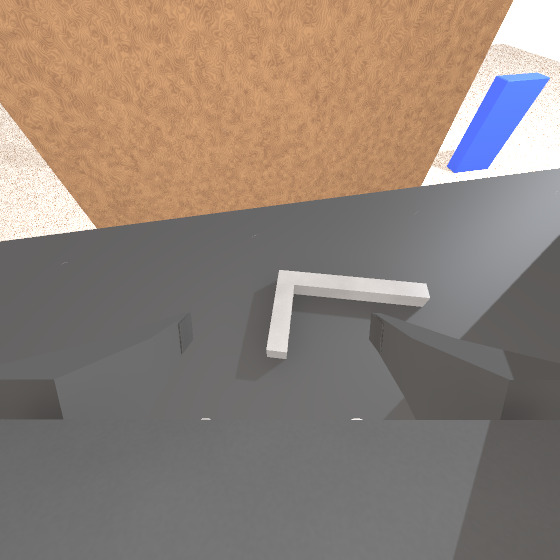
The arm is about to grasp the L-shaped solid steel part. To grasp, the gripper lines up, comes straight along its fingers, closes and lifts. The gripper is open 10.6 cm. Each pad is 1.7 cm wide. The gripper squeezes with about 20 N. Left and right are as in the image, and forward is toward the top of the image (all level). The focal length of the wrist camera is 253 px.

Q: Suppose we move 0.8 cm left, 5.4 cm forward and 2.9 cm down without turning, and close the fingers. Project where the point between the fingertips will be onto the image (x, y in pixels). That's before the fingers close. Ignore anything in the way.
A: (271, 281)

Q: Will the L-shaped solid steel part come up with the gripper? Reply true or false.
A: false

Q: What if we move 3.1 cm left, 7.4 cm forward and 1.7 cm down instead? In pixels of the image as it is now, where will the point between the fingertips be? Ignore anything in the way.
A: (243, 253)

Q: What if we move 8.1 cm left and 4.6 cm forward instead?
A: (166, 267)
